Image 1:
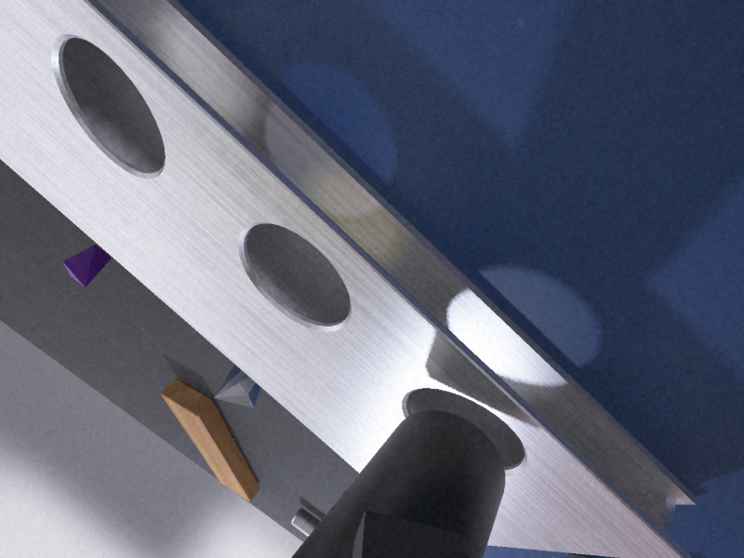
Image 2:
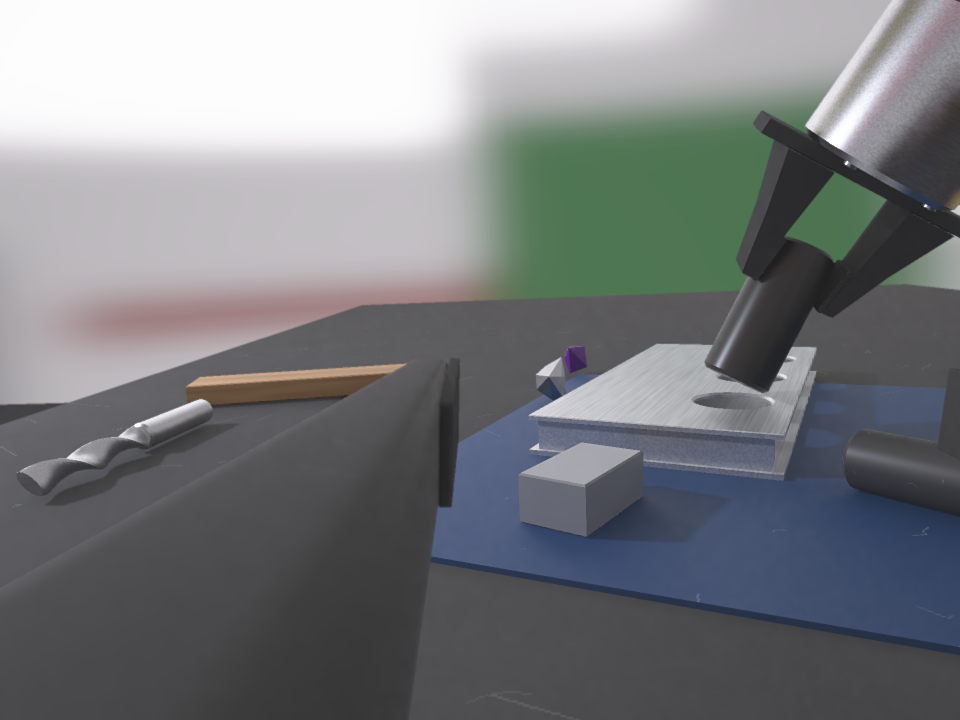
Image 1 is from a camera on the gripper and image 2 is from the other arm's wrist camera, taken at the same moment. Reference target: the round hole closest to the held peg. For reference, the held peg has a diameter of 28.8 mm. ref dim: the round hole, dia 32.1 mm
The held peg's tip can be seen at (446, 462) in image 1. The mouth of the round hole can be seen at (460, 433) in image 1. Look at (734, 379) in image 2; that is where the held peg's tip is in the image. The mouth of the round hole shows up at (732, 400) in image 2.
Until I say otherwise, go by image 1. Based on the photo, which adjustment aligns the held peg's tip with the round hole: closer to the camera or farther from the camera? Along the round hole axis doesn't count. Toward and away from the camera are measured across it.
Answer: Farther
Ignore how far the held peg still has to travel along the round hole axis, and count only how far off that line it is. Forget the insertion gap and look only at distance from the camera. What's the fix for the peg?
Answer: Move it away from the camera.
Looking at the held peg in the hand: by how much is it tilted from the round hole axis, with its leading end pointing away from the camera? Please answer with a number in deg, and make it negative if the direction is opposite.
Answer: 28
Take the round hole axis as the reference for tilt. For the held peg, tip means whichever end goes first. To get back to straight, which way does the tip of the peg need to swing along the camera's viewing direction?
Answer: Toward the camera
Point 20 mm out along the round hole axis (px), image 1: (426, 504)
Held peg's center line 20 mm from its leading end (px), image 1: (416, 516)
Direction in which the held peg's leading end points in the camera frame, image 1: [0.45, -0.21, 0.87]
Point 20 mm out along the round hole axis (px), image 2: (732, 354)
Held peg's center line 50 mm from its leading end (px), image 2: (789, 273)
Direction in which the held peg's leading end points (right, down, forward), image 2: [-0.43, 0.90, 0.10]
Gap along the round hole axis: 8.9 mm
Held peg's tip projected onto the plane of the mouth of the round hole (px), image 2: (733, 400)
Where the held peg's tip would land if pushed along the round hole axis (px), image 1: (460, 432)
